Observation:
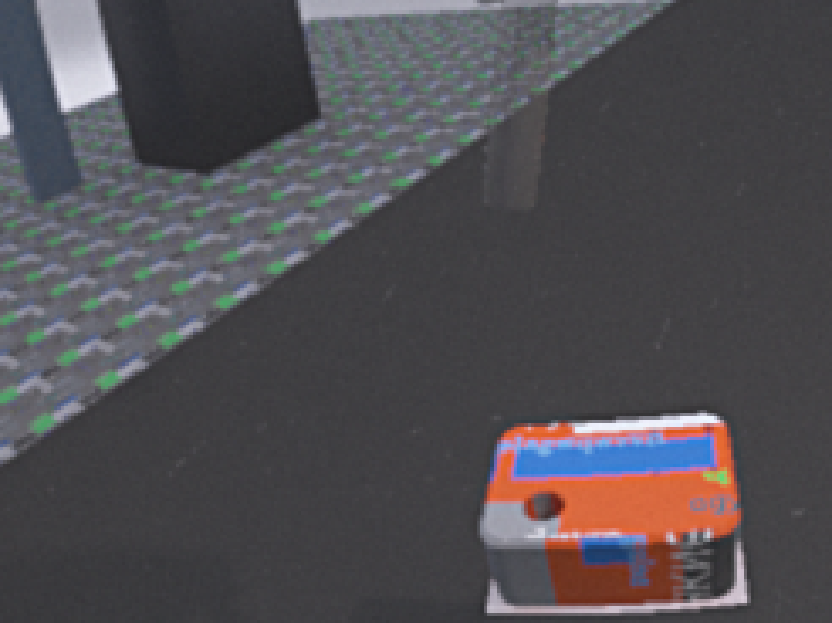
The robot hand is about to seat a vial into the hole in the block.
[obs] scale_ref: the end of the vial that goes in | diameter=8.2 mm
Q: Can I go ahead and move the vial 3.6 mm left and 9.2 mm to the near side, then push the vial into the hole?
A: No. That move goes the wrong way. Tilt the vial's upper end 14° left and 3° to the near side, pivoting on its tip. Shift the vial 3.6 mm left and 9.2 mm to the far side. Then push it straight in.
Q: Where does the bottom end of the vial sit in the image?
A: (508, 203)
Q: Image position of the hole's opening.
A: (543, 505)
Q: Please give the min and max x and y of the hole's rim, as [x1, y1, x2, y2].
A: [522, 490, 564, 520]
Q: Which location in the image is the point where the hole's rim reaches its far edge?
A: (540, 491)
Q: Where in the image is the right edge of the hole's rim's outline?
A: (563, 501)
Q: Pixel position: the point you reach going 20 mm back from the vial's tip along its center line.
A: (521, 74)
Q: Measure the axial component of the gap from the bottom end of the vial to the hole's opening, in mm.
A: 75.0
